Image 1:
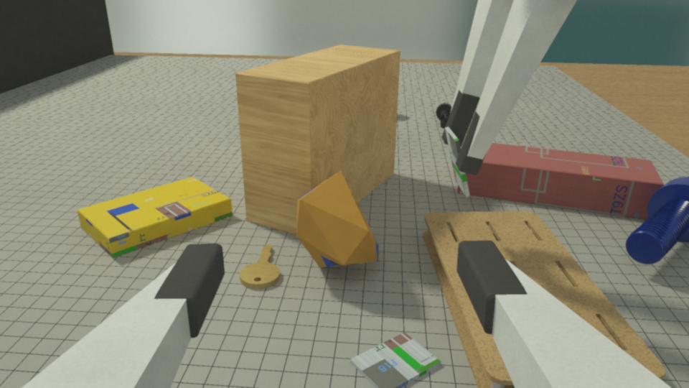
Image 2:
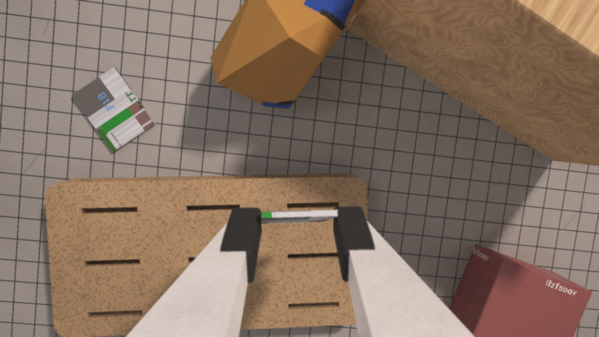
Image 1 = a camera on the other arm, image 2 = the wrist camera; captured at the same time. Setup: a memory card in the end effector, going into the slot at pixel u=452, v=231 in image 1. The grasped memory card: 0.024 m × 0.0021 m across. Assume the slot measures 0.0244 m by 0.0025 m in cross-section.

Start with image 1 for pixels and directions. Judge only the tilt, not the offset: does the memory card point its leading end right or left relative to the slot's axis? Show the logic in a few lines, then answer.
Leading end at (462, 187)
30 mm back along its center line: (452, 137)
If it were straight, that would be at (468, 135)
The difference has a component of 15.5 px left
At about 1.95 px/mm, that's 15.5 / 1.95 = 7.9 mm
Its rear end leans asin(7.9 / 30) = 15° that way, so its leading end points right
Answer: right
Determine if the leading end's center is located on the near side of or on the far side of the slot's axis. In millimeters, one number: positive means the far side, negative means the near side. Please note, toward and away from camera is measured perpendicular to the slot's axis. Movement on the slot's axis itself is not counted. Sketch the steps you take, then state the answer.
Image 1: leading end at (462, 187), slot at (452, 231)
Image 2: leading end at (292, 220), slot at (313, 205)
Let g be the gap along the axis, d the offset away from image 1's camera, and s the offset to the right in image 1
s ≈ 2.7 mm
In image 1 it looks 24.2 mm out along the axis: 0.88 g + 0.47 d = 24.2
In image 2 it looks -9.7 mm across the axis (right is positive): 0.69 d - 0.73 s = -9.7
Solving: g = 33.5 mm, d = -11.2 mm
Answer: -11.2
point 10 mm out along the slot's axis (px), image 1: (454, 216)
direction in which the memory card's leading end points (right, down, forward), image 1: [0.26, 0.88, 0.39]
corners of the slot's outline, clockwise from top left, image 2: (286, 203), (338, 202), (338, 207), (287, 208)
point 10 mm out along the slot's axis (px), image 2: (315, 209)
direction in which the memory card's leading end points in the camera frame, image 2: [-0.09, 0.18, 0.98]
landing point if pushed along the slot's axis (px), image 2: (288, 204)
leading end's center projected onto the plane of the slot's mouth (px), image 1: (456, 241)
